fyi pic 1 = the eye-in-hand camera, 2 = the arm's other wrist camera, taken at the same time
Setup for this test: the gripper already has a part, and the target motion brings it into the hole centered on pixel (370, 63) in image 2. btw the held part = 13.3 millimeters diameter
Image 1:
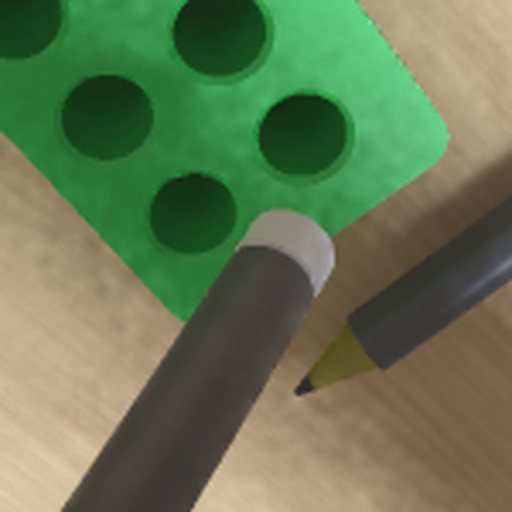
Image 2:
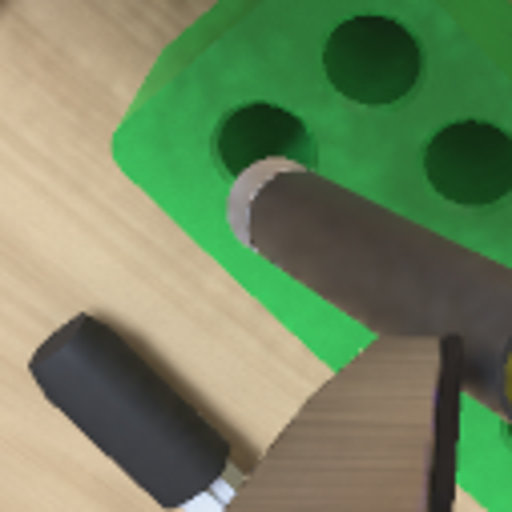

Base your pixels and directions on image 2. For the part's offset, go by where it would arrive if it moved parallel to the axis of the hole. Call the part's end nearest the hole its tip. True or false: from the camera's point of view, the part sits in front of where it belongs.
False
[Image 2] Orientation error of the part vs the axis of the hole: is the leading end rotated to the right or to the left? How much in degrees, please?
left, 23°
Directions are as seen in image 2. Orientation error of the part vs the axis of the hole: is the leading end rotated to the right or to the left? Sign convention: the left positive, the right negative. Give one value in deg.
23
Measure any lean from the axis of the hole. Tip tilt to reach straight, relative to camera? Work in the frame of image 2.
24° toward the camera.
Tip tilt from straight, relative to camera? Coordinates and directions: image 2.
24° away from the camera.
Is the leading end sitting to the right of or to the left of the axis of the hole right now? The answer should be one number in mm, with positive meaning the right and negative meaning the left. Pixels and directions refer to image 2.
-7.7
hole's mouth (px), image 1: (193, 218)
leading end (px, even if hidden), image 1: (294, 243)
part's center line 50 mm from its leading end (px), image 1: (143, 484)
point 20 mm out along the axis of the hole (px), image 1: (207, 276)
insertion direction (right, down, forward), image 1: [0.00, -0.54, 0.84]
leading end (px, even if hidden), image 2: (271, 204)
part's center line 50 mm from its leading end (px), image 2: (425, 294)
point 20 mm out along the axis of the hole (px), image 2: (355, 119)
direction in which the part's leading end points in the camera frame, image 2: [-0.49, -0.10, 0.87]
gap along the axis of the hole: 27.2 mm
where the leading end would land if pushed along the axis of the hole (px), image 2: (299, 121)
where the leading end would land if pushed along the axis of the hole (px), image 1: (266, 166)
